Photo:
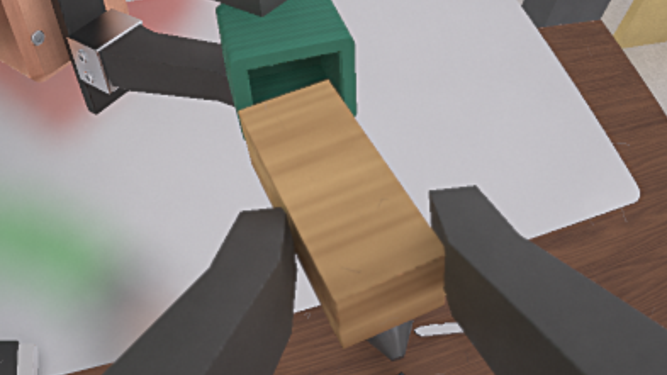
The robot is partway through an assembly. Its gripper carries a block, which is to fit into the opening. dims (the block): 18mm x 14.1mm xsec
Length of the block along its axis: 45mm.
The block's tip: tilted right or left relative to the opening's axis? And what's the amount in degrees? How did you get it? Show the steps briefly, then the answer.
Tip at (288, 122)
30 mm back along its center line: (352, 232)
If it were straight, that would be at (329, 238)
The difference has a component of 23.5 px right
At about 6.17 px/mm, that's 23.5 / 6.17 = 3.8 mm
Its back end leans asin(3.8 / 30) = 7° that way, so its tip points left
Final answer: Left, 7°
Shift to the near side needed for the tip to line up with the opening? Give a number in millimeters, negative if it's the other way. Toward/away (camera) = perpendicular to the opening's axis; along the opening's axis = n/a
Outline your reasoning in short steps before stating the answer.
Tip at (288, 122), opening at (297, 91)
Gap along the axis ≈ 12.1 mm
Pushed straight in, it lands at (275, 86)
Its miss has a component of 12.4 px to the near side
Scale that way ≈ 3.76 px/mm
Offset = 12.4 / 3.76 = 3.3 mm
Final answer: -3.3
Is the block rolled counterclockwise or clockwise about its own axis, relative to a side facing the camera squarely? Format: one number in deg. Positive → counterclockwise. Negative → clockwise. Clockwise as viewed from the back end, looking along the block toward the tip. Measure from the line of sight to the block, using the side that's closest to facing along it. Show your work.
Across its tip, its midline runs from (244, 138) to (331, 107)
Square to the camera, that would run from (248, 146) to (328, 99)
So it's rolled about 14° clockwise
Final answer: -14
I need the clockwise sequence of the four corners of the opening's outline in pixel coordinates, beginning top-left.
(247, 71), (339, 53), (342, 110), (257, 128)
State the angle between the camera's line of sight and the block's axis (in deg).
43°
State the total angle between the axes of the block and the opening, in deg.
7°
